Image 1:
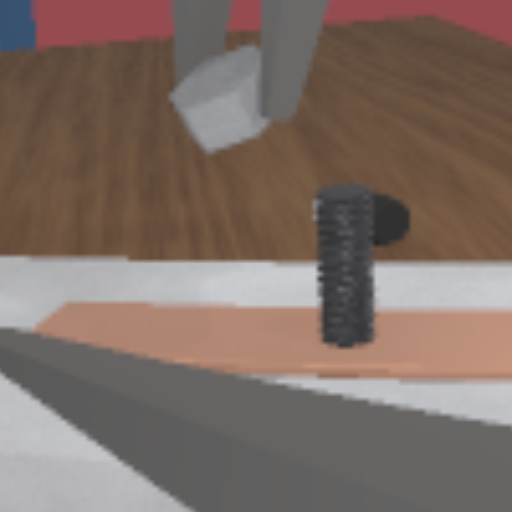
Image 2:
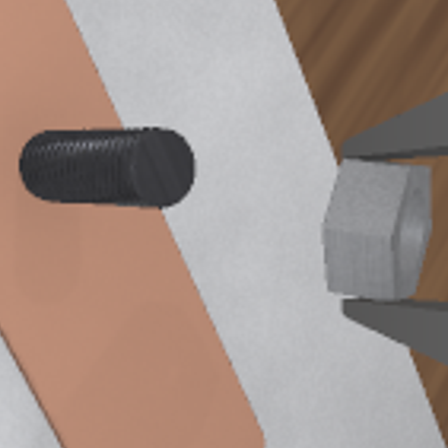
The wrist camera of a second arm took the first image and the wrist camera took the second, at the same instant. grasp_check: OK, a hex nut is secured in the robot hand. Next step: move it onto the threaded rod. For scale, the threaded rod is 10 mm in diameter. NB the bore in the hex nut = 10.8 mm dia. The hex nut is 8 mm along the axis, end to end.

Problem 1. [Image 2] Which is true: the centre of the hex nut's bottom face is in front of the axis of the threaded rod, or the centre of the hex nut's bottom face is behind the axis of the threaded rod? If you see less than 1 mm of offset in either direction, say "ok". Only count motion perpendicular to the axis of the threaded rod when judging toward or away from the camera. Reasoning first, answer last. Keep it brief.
Image 2: leading end at (346, 223), threaded rod at (165, 168)
Image 1: leading end at (241, 119), threaded rod at (342, 190)
Let g be the gap along the axis, d the offset away from image 2's camera, and s the offset downward in image 2
s ≈ 5.8 mm
In image 2 it looks 21.9 mm out along the axis: 0.59 g + 0.81 d - 0.03 s = 21.9
In image 1 it looks 12.3 mm out along the axis: 0.97 g - 0.17 d + 0.15 s = 12.3
Solving: g = 14.7 mm, d = 16.6 mm
Answer: behind

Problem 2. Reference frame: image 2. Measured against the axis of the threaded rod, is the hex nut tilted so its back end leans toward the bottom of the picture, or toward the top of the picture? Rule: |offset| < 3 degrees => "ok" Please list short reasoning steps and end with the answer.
Leading end at (346, 223)
10 mm back along its center line: (424, 234)
If it were straight, that would be at (406, 227)
The difference has a component of 7.4 px toward the bottom of the picture
At about 8.43 px/mm, that's 7.4 / 8.43 = 0.9 mm
Its back end leans asin(0.9 / 10) = 5° that way, so its leading end points toward the top of the picture
Answer: down

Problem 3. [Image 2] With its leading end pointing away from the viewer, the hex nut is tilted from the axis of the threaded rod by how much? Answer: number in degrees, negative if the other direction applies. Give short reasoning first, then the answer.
If it were straight, the hex nut would be seen about 45° from end-on
It's seen about 72° from end-on
Its back end leans 72 - 45 = 27° away from the viewer, so its leading end points toward the viewer
Answer: -27
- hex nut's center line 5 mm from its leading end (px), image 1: (227, 94)
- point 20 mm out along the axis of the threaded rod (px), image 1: (336, 72)
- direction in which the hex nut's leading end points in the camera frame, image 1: [0.52, 0.81, 0.27]
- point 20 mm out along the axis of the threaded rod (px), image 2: (274, 170)
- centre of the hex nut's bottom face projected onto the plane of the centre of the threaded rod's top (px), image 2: (268, 218)
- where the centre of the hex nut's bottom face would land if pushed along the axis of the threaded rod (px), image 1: (247, 207)
